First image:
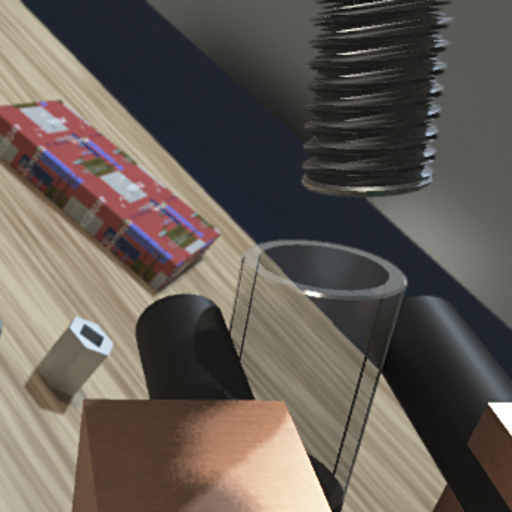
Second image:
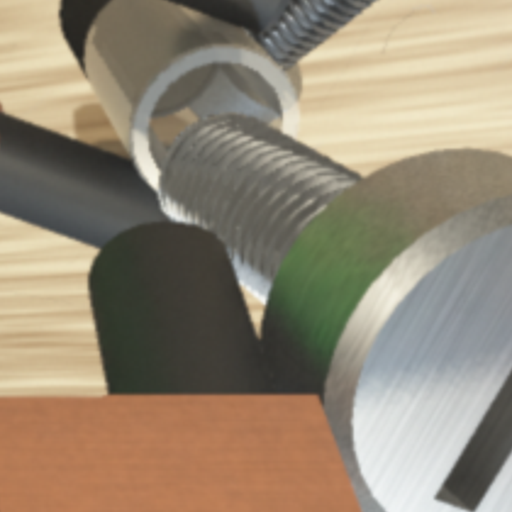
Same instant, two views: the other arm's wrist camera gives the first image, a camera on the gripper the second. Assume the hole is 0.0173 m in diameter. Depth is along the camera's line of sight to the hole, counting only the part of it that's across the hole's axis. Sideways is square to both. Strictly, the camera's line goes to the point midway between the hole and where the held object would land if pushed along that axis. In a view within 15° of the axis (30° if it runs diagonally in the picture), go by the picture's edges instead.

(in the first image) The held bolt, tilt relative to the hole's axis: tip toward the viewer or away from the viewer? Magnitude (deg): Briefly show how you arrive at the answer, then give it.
If it were straight, the held bolt would be seen about 76° from end-on
It's seen about 77° from end-on
Its rear end leans 77 - 76 = 1° away from the viewer, so its tip points toward the viewer
So: Toward, 1 deg

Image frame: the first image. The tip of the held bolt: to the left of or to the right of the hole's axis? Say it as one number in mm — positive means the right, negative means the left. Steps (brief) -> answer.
Tip at (364, 183), hole at (322, 265)
Gap along the axis ≈ 12.3 mm
Pushed straight in, it lands at (343, 271)
Its miss has a component of 21.7 px to the right
Scale that way ≈ 7.77 px/mm
Offset = 21.7 / 7.77 = 2.8 mm
So: 2.8

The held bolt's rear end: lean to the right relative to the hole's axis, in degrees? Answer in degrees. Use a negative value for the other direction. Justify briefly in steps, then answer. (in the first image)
Tip at (364, 183)
20 mm back along its center line: (379, 18)
If it were straight, that would be at (405, 17)
The difference has a component of 26.1 px to the left
At about 9.12 px/mm, that's 26.1 / 9.12 = 2.9 mm
Its rear end leans asin(2.9 / 20) = 8° that way, so its tip points to the right
So: -8
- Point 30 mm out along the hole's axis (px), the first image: (375, 35)
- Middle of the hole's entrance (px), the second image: (215, 128)
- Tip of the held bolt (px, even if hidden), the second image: (219, 175)
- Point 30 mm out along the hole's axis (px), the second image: (285, 219)
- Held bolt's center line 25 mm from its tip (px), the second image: (308, 238)
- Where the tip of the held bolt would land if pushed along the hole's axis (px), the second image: (195, 141)
